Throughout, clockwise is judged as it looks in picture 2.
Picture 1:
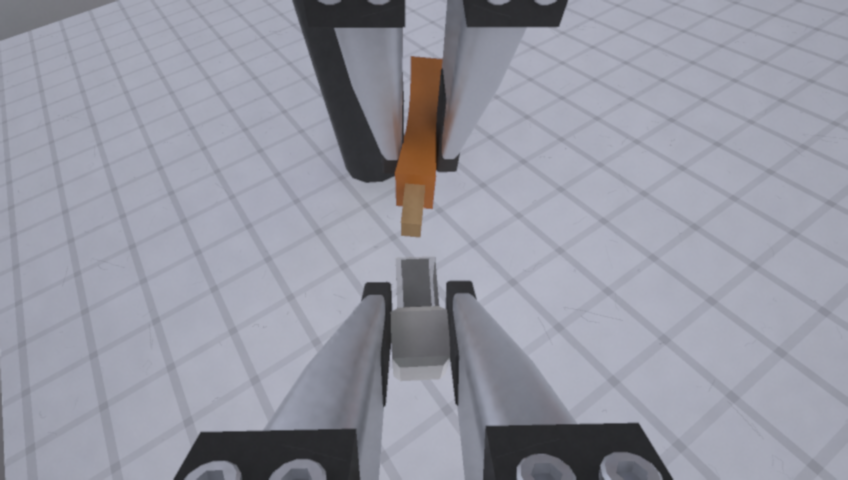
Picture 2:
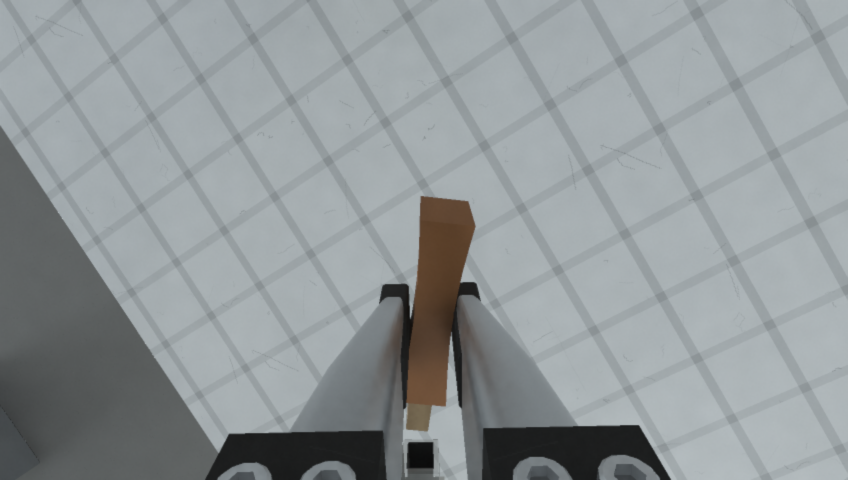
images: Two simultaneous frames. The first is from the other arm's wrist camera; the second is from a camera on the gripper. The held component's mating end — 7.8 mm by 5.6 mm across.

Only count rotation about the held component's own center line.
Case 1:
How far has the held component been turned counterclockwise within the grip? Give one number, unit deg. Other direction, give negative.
0

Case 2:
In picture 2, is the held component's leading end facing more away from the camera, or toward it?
away
